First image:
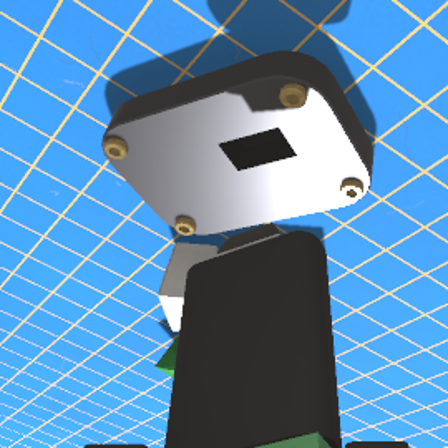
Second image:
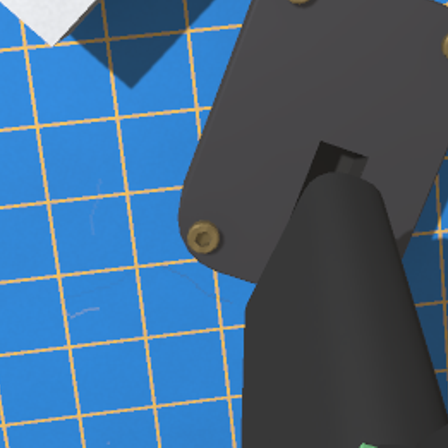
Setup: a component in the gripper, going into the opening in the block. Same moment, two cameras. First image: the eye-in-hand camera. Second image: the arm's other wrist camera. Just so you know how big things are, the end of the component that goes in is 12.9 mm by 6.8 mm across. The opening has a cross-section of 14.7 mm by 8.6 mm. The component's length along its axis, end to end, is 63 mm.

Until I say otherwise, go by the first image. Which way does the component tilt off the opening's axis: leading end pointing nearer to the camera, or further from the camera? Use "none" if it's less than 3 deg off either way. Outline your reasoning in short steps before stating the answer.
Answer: If it were straight, the component would be seen about 54° from end-on
It's seen about 47° from end-on
Its rear end leans 54 - 47 = 7° nearer to the camera, so its leading end points further from the camera
Answer: Further
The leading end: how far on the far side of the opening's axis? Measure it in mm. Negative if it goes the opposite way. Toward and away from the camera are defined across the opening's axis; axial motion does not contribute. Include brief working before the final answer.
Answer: The first image: leading end at [256, 237], opening at [257, 150]
The second image: leading end at [308, 228], opening at [328, 189]
Let g be the gap along the axis, d the offset away from the first image's camera, and s the offset to the right in the first image
s ≈ 4.1 mm
In the first image it looks 16.4 mm out along the axis: 0.73 g + 0.69 d - 0.01 s = 16.4
In the second image it looks 3.8 mm out along the axis: 0.39 g - 0.91 d + 0.13 s = 3.8
Solving: g = 18.4 mm, d = 4.3 mm
Answer: 4.3
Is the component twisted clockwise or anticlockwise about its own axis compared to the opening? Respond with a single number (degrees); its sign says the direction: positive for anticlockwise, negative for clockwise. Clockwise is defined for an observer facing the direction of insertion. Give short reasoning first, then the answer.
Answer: Across its leading end, its midline runs from [235, 244] to [277, 230]
Matched to the opening, that would run from [235, 245] to [277, 229]
So it's rolled about 2° clockwise
Answer: -2
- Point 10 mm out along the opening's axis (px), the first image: [248, 185]
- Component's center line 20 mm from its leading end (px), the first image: [253, 323]
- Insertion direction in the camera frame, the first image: [0.16, -0.70, 0.70]
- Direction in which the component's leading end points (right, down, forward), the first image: [-0.01, -0.63, 0.77]
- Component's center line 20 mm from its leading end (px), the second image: [320, 337]
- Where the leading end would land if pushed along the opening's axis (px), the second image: [294, 180]
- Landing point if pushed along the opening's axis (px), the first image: [272, 168]
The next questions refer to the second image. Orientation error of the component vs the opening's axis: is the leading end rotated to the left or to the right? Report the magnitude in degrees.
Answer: 7 deg right
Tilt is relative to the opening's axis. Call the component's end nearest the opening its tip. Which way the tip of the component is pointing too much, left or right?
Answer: It points too much to the right.
